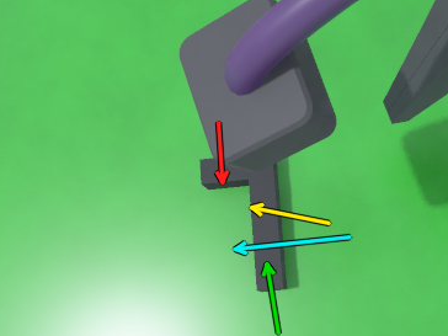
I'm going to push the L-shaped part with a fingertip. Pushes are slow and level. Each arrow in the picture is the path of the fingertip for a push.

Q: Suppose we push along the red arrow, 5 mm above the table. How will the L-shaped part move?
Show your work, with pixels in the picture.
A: The push goes from [218, 122] to [222, 182].
In the picture, it goes mostly down.
The center of mass is at [256, 209].
The push's line passes left of the center of mass.
Pushing down, left of the center of mass, turns it counterclockwise.
Answer: It slides, and turns counterclockwise by about 15° (seen from above).
